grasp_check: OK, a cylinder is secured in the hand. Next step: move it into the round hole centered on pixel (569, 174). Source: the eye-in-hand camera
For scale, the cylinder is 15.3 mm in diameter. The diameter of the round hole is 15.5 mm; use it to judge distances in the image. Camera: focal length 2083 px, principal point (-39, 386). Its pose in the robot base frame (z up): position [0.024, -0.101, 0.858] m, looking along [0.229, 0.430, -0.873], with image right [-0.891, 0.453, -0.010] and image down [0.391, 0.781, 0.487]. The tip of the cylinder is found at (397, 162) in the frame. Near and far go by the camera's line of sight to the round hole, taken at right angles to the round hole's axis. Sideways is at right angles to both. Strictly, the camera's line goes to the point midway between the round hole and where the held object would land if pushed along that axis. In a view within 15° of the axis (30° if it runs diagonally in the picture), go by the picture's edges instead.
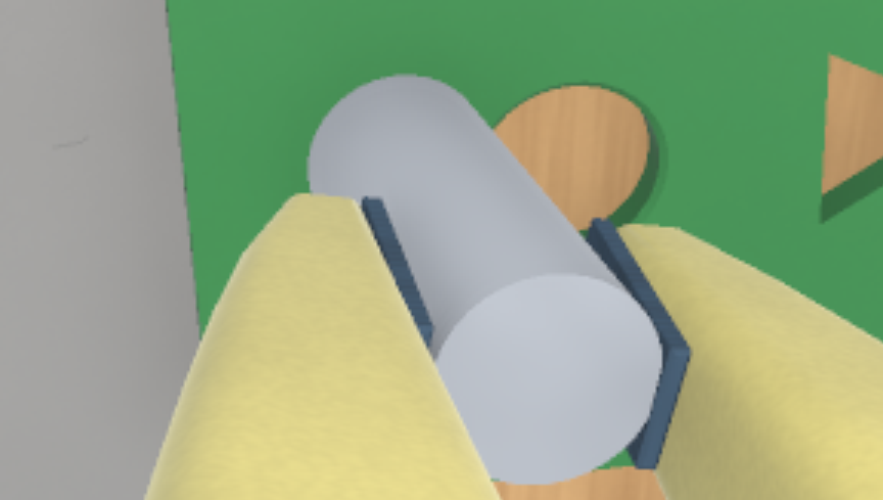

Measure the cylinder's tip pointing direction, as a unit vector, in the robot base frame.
[0.07, 0.04, -1.00]
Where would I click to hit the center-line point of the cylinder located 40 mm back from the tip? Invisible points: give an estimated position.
(528, 356)
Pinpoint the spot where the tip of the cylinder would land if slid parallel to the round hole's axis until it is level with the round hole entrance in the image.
(395, 158)
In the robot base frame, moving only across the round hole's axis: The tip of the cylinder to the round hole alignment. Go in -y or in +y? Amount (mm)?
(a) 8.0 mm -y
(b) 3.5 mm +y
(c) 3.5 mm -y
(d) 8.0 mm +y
d
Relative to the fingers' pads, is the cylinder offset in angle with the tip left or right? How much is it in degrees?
Left, 2°
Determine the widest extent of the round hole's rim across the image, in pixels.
189 px
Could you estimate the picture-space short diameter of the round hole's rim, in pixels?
160 px
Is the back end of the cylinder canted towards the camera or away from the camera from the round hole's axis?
Towards
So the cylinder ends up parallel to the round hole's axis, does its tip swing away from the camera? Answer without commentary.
No
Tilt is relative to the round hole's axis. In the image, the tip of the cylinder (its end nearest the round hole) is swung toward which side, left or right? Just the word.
left
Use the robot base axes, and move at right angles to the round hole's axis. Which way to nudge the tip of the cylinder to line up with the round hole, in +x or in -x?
-x
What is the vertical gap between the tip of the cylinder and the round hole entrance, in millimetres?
0.8 mm
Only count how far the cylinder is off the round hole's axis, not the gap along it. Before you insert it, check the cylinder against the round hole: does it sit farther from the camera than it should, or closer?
Closer
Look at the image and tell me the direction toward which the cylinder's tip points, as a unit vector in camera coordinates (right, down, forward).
[-0.03, -0.42, 0.91]
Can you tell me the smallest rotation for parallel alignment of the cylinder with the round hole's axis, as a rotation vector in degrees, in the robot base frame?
[-3, 4, 0]
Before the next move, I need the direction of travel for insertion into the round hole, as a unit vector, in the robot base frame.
[0.00, 0.00, -1.00]
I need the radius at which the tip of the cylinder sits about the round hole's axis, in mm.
15.0 mm
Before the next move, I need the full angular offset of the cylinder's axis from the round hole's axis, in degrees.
5°
